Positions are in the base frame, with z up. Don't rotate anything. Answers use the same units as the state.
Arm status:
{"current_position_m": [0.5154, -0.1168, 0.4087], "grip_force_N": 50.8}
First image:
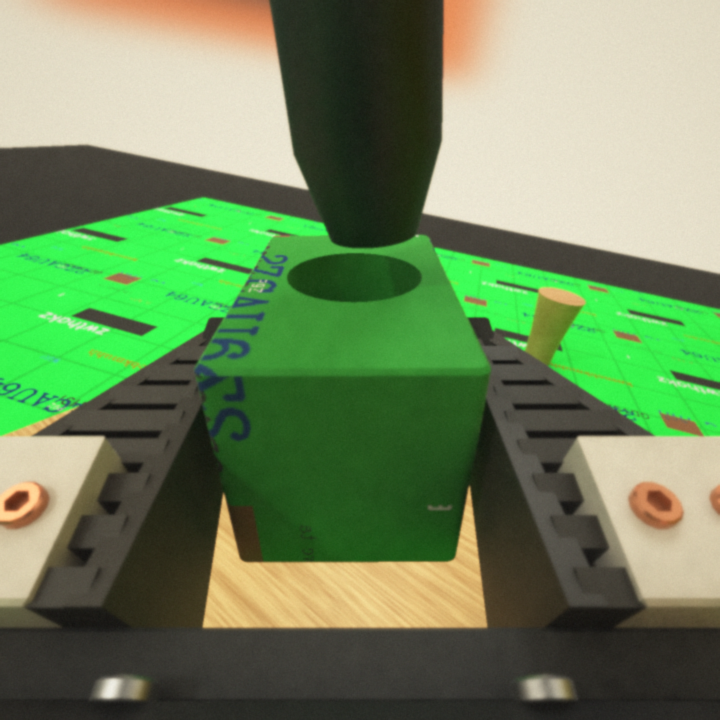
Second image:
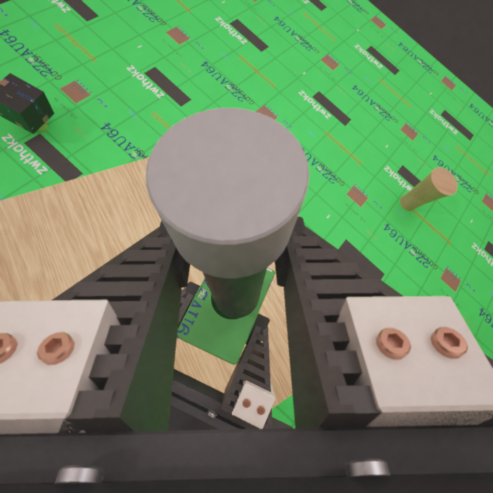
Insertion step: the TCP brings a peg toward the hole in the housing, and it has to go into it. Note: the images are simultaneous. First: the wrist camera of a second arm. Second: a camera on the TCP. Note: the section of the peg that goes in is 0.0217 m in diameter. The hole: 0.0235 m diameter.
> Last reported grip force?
50.8 N

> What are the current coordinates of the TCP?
[0.5154, -0.1168, 0.4087]

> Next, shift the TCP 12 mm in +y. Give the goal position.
[0.5154, -0.1048, 0.4087]
